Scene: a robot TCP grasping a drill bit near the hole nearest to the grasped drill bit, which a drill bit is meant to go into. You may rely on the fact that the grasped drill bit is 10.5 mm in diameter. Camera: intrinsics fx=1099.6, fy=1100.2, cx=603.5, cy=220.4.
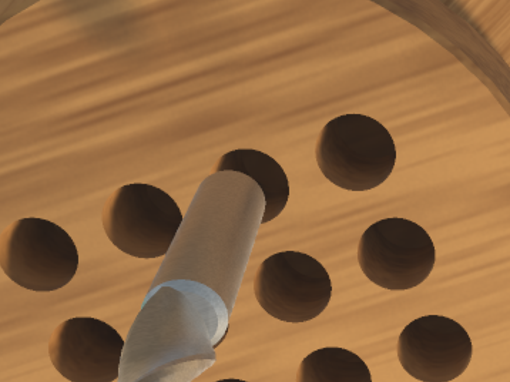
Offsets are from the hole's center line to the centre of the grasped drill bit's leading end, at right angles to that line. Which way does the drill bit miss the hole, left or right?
right
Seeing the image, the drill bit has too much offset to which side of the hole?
The right
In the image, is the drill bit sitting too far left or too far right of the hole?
Right
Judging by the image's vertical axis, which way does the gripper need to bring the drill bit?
Down
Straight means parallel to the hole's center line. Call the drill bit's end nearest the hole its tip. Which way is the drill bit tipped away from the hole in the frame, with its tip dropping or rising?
rising
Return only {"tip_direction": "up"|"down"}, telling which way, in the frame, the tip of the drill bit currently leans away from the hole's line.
{"tip_direction": "up"}
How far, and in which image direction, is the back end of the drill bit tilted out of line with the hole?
6° to the right
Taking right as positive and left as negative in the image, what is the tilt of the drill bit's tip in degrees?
-6°
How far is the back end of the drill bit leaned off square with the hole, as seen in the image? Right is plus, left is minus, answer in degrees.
6°
